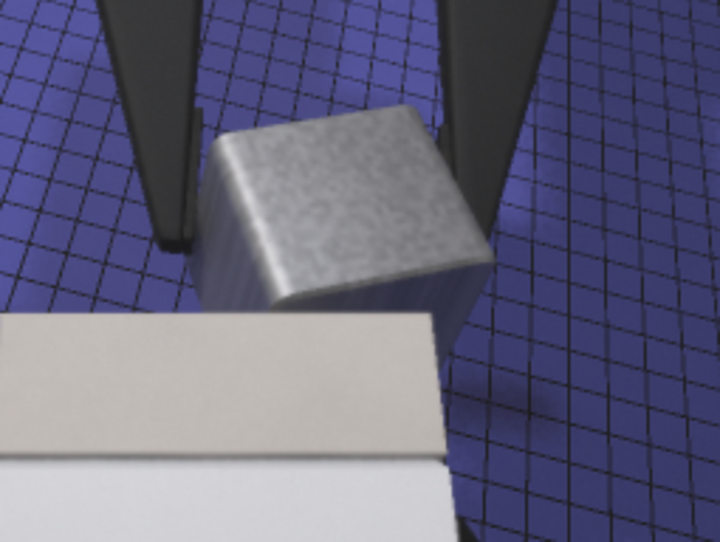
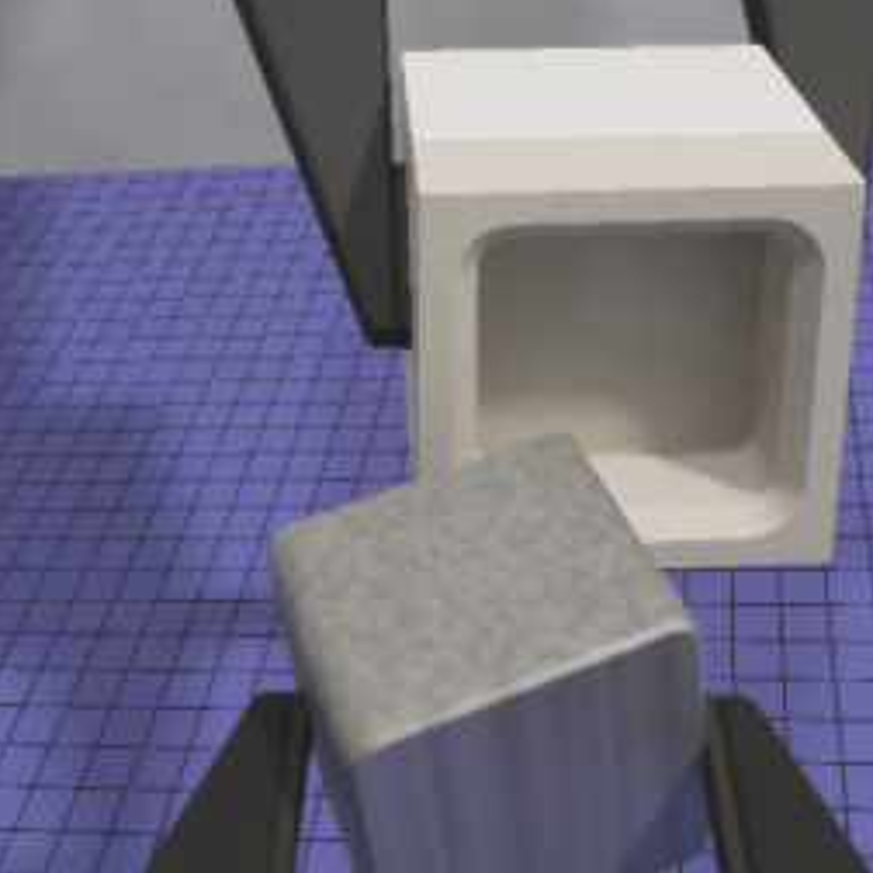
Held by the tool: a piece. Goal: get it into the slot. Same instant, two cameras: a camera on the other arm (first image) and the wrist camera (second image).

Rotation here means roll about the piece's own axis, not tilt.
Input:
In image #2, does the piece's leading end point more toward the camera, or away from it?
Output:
away

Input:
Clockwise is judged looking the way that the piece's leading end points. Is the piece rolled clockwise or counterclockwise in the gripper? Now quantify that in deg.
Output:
7 degrees counterclockwise
